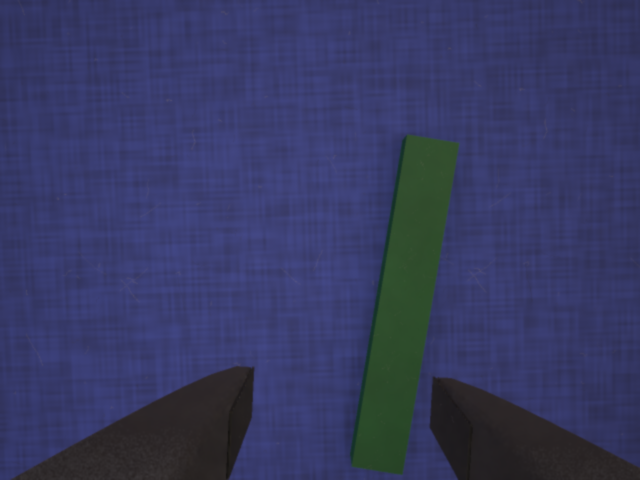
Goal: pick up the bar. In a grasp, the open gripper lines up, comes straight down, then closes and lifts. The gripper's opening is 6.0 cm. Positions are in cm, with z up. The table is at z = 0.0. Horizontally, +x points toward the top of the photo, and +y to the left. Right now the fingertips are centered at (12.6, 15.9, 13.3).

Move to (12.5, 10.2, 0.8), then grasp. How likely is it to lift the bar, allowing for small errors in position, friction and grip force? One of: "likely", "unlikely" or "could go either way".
likely

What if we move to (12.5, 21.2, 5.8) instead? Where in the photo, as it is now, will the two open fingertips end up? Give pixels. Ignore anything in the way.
(184, 330) and (292, 336)

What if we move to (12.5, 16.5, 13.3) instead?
(236, 395) and (414, 405)

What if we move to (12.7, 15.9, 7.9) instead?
(274, 337) and (395, 344)

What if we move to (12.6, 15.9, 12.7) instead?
(257, 383) and (424, 392)

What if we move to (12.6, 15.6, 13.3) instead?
(262, 392) and (439, 401)

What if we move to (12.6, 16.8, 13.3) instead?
(225, 391) and (402, 401)

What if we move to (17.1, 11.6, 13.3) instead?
(380, 259) and (560, 268)
